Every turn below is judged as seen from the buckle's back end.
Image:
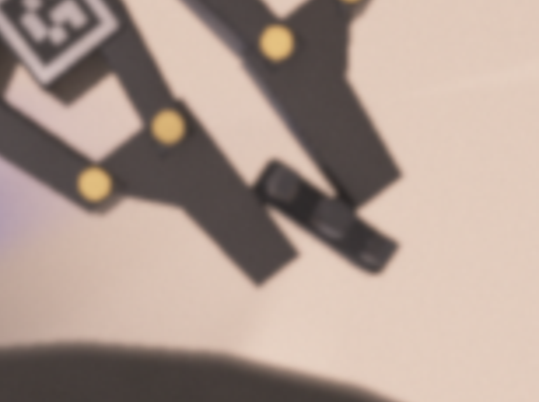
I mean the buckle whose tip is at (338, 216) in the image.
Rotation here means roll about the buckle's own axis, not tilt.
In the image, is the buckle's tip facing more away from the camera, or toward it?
toward

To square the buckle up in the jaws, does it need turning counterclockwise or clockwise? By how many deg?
18° counterclockwise

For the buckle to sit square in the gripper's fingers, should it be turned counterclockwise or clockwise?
counterclockwise
